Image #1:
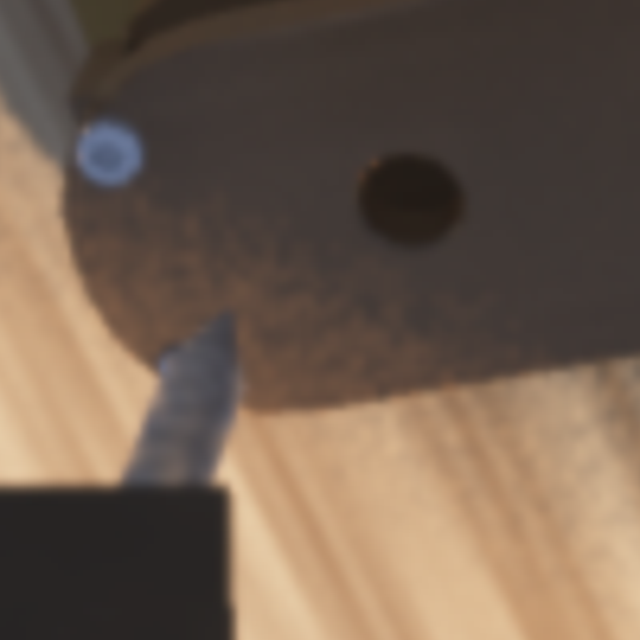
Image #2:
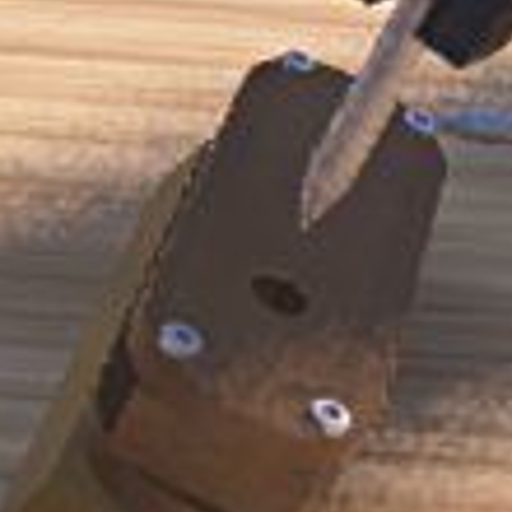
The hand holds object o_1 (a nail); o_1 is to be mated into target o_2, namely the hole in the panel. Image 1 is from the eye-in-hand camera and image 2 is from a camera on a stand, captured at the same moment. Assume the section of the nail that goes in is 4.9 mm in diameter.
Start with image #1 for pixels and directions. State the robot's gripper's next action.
Shift the nail 9 mm right and 2 mm towards the camera. Then push it straight in.

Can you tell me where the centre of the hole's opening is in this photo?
(409, 203)

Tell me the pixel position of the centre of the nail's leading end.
(226, 314)

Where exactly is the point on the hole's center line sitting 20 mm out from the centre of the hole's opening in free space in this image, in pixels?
(379, 368)

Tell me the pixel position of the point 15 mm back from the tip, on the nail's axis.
(176, 455)

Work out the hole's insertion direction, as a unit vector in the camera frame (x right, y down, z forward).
[0.16, -0.62, 0.77]

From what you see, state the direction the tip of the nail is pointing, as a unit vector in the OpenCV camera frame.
[0.19, -0.62, 0.76]

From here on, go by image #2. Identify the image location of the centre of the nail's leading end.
(300, 228)

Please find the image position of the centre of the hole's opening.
(280, 293)

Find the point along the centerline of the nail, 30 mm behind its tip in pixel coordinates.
(422, 6)

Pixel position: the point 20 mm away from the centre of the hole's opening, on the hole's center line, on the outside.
(357, 155)

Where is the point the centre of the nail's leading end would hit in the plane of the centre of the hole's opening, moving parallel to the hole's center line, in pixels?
(245, 328)

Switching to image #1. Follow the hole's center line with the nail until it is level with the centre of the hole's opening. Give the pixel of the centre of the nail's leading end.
(259, 200)
